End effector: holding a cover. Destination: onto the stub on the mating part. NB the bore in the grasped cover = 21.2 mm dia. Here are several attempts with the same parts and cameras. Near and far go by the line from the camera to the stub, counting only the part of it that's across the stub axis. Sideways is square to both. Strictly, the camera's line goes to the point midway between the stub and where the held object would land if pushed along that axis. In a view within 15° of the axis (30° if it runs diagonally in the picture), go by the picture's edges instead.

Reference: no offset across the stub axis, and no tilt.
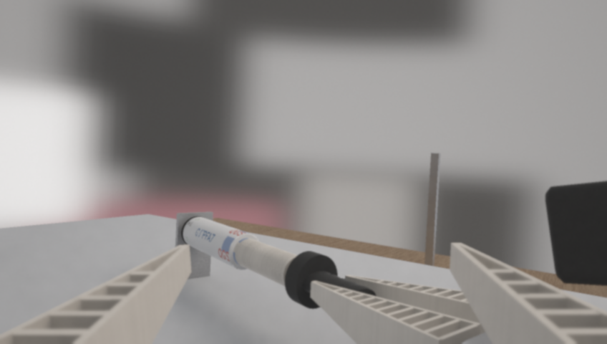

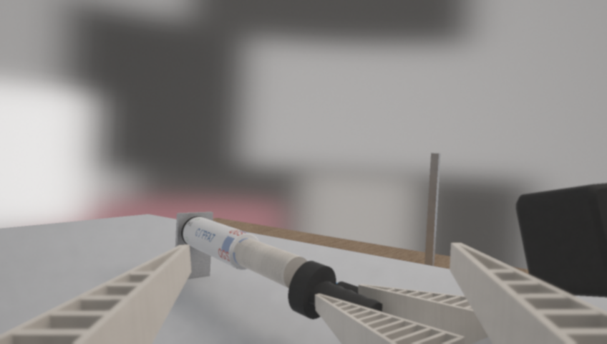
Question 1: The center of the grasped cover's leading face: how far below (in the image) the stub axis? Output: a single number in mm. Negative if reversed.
+5
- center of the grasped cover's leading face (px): (305, 286)
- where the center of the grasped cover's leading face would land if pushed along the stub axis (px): (295, 281)

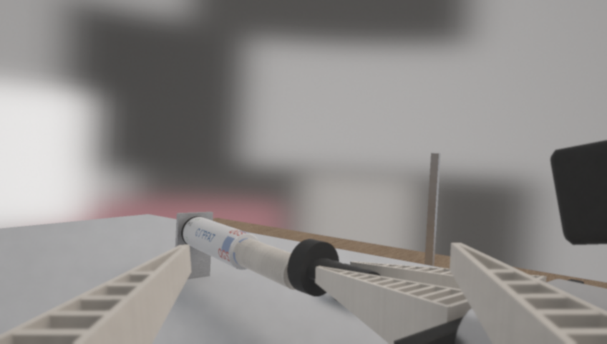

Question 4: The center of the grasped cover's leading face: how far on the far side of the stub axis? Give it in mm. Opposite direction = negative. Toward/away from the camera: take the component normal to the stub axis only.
-4

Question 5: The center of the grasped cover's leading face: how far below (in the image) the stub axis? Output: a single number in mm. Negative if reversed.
-7
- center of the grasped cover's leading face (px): (307, 265)
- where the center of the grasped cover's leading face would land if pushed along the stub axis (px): (296, 260)

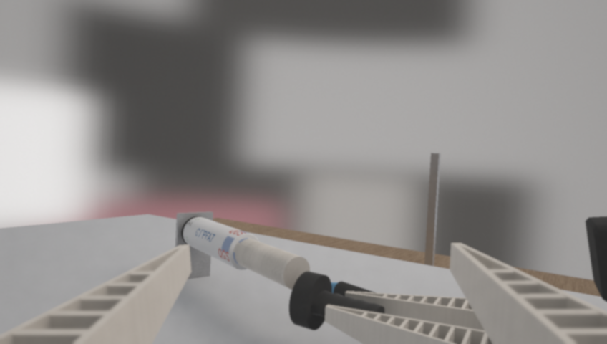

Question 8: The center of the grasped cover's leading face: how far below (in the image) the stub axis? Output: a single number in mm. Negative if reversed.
+12
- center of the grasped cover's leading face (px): (302, 297)
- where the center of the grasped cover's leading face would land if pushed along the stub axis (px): (292, 292)

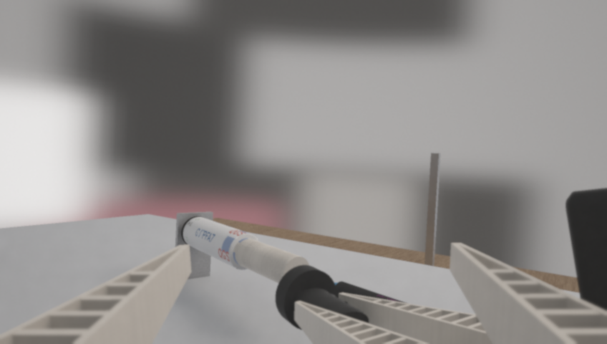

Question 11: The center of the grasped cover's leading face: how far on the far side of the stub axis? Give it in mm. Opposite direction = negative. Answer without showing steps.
-14

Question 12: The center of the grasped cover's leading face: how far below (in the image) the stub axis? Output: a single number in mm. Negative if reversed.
+10
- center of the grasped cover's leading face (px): (301, 293)
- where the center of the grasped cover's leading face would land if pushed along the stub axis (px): (274, 280)

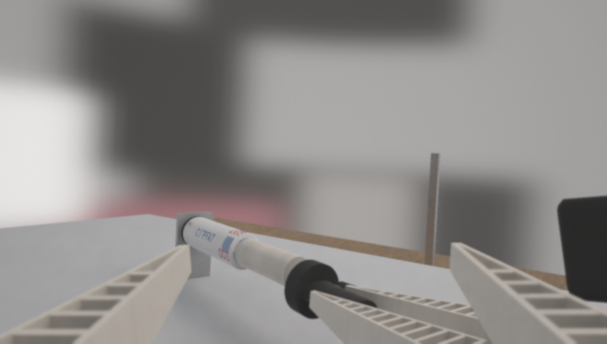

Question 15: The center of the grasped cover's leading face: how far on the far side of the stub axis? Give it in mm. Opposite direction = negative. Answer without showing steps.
-1

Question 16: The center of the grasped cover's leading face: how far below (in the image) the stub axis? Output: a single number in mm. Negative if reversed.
+5
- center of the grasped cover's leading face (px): (306, 285)
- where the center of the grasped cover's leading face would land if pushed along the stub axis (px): (292, 279)

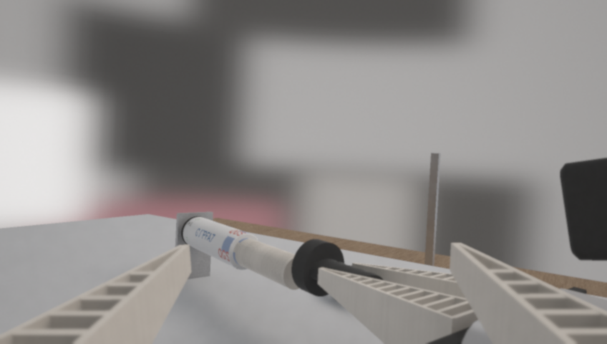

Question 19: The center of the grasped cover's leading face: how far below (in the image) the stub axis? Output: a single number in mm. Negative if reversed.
-8
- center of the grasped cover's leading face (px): (312, 264)
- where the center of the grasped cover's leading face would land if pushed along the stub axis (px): (300, 260)

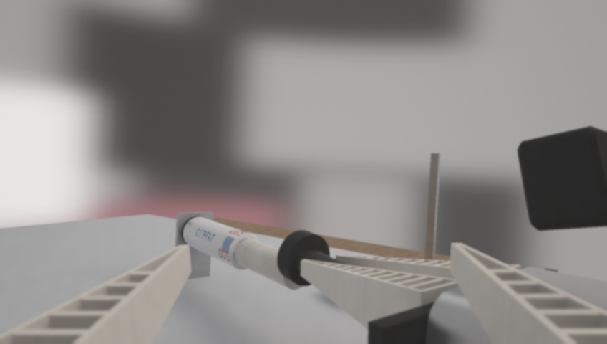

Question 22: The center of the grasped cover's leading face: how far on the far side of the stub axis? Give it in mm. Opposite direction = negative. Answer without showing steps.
-5

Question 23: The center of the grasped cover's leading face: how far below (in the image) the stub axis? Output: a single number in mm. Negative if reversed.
-11
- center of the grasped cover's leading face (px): (298, 254)
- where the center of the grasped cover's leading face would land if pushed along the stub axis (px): (296, 254)
